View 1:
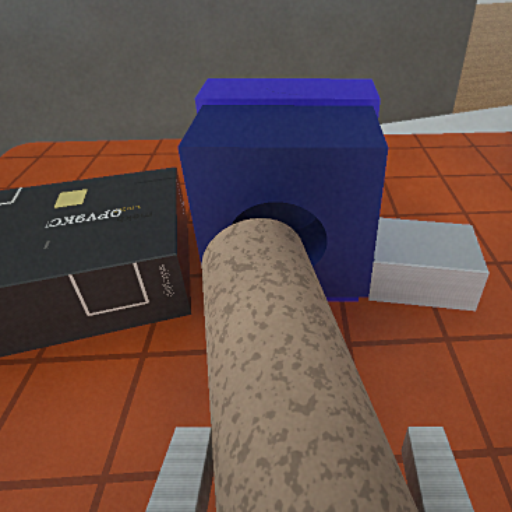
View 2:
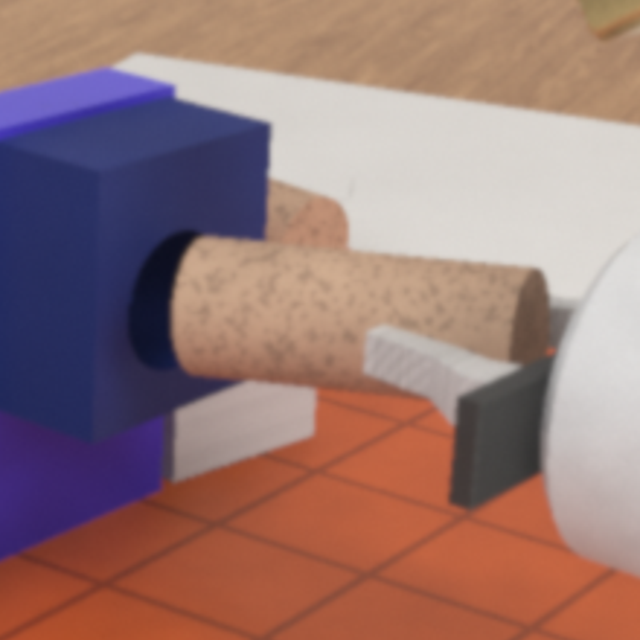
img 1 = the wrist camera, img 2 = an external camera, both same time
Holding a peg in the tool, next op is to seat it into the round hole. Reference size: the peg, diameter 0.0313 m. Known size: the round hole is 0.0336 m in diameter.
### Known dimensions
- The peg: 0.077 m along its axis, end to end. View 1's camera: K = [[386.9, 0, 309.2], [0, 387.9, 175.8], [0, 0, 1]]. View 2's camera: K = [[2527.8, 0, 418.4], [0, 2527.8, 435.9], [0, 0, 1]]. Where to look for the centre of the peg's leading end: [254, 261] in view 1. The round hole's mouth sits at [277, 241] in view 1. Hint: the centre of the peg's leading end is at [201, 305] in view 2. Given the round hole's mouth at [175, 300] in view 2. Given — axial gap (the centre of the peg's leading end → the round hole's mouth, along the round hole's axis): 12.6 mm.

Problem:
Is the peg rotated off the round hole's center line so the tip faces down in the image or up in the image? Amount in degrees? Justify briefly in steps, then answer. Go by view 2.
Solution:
Tip at [201, 305]
50 mm back along its center line: [410, 327]
If it were straight, that would be at [381, 362]
The difference has a component of 42.4 px up in the image
At about 4.6 px/mm, that's 42.4 / 4.6 = 9.2 mm
Its rear end leans asin(9.2 / 50) = 11° that way, so its tip points down in the image
So: 11° down
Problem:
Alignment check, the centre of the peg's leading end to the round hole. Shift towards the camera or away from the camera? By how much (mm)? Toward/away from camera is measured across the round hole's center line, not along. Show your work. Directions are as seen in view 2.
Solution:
View 2: tip at [201, 305], round hole at [175, 300]
View 1: tip at [254, 261], round hole at [277, 241]
Let g be the gap along the axis, d the offset away from view 2's camera, and s the offset downward in view 2
s ≈ -0.7 mm
In view 2 it looks 5.9 mm out along the axis: 0.8 g + 0.6 d = 5.9
In view 1 it looks -6.6 mm across the axis (right is positive): 0.95 d - 0.31 s = -6.6
Solving: g = 12.8 mm, d = -7.2 mm
So: 7.2 mm away
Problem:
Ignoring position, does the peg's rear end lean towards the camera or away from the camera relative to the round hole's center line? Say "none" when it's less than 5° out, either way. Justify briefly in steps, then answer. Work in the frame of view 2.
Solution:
If it were straight, the peg would be seen about 54° from end-on
It's seen about 67° from end-on
Its rear end leans 67 - 54 = 13° away from the camera, so its tip points towards the camera
So: Away
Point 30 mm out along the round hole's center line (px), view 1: [270, 316]
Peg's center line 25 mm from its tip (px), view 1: [269, 324]
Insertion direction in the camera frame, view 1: [0.00, -0.54, 0.84]
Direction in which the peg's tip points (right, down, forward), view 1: [-0.28, -0.45, 0.85]
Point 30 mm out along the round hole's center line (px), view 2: [278, 333]
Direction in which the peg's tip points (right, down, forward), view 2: [-0.95, -0.11, 0.31]
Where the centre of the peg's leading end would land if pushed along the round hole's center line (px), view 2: [158, 292]
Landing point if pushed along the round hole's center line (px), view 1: [258, 234]
